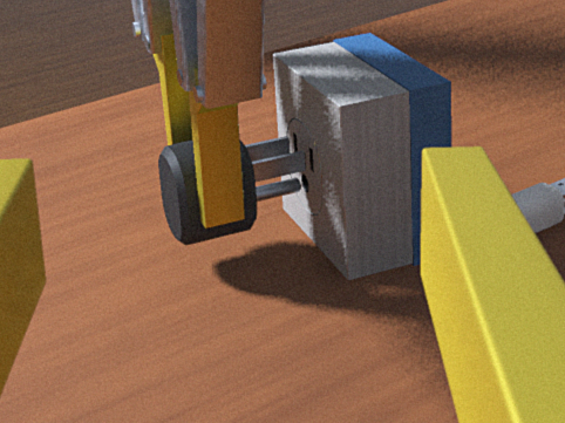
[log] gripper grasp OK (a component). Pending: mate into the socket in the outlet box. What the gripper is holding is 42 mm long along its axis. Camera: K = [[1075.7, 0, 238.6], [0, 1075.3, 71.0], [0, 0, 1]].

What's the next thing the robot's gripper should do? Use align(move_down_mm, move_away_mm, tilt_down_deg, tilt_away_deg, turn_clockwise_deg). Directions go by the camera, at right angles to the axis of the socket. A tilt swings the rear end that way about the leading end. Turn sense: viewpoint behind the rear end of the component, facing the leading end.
align(0.1, -0.3, 0, 0, 0)
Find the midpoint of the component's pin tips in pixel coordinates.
(297, 167)
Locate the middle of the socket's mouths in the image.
(304, 166)
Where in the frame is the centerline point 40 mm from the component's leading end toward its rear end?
(177, 195)
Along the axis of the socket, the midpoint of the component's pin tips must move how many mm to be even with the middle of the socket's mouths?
2 mm
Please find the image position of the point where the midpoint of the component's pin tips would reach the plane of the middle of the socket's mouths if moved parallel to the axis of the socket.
(303, 166)
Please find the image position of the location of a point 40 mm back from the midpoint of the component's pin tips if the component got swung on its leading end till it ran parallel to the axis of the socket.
(177, 194)
